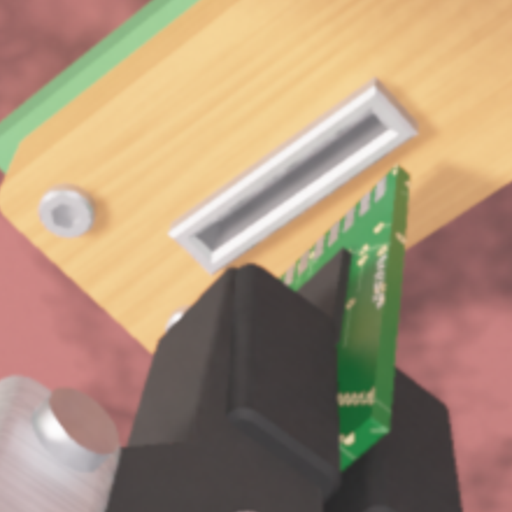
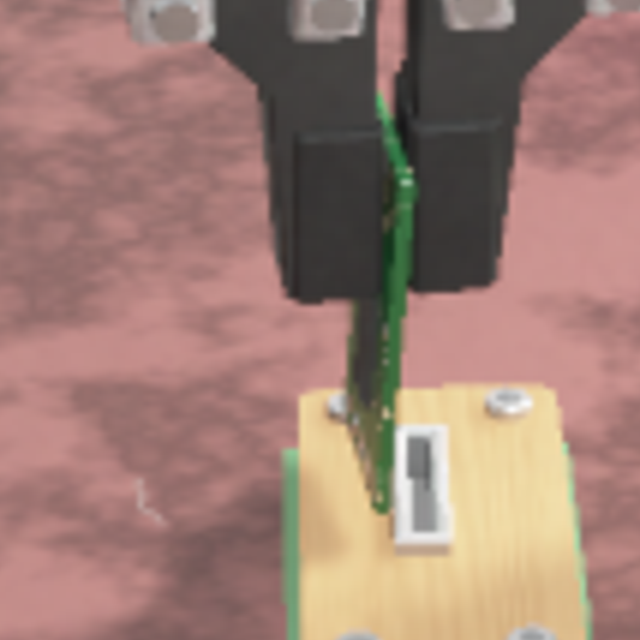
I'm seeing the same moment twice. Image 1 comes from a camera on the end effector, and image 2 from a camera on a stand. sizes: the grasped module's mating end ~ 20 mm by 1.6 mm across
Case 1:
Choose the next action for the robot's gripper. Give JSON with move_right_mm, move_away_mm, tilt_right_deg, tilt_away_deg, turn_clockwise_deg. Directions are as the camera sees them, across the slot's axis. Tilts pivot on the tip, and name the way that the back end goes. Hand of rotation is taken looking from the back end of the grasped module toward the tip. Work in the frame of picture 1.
{"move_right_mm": -4.1, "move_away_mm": -3.9, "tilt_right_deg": 1, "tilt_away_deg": 4, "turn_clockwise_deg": 8}
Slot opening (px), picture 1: (289, 187)
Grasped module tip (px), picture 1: (327, 241)
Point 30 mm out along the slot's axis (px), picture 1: (253, 399)
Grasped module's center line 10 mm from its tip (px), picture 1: (318, 298)
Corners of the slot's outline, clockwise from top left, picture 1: (194, 239), (371, 113), (389, 133), (212, 256)
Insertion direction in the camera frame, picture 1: [0.08, -0.56, 0.82]
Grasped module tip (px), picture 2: (365, 465)
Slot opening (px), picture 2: (420, 478)
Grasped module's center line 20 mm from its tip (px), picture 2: (378, 299)
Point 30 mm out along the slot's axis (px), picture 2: (419, 222)
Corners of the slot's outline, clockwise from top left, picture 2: (405, 430), (428, 430), (434, 528), (411, 529)
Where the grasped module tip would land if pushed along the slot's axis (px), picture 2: (365, 479)
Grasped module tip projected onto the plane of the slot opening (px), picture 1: (329, 230)
